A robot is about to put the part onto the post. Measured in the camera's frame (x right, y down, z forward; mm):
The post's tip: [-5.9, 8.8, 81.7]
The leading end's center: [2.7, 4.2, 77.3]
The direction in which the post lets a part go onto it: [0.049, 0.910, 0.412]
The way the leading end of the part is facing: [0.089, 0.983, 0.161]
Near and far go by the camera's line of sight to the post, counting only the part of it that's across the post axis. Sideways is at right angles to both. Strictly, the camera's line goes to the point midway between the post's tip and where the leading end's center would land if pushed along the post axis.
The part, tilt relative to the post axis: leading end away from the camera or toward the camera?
Toward
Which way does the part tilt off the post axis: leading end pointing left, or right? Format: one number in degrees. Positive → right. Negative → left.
2
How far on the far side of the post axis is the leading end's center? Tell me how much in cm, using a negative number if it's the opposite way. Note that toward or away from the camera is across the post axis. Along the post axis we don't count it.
-0.24
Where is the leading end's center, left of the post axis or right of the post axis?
Right
